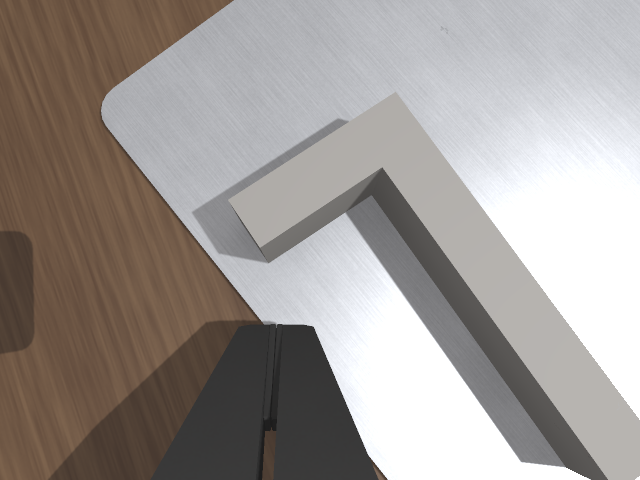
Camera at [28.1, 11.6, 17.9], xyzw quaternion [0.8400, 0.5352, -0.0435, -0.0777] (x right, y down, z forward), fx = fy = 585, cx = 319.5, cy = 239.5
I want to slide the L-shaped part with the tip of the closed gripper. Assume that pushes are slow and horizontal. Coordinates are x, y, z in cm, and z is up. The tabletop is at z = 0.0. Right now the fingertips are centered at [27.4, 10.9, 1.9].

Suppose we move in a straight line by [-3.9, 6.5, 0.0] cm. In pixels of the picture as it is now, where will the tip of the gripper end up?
[426, 110]

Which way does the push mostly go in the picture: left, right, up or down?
up

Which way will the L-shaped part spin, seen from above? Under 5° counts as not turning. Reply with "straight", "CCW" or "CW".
CW
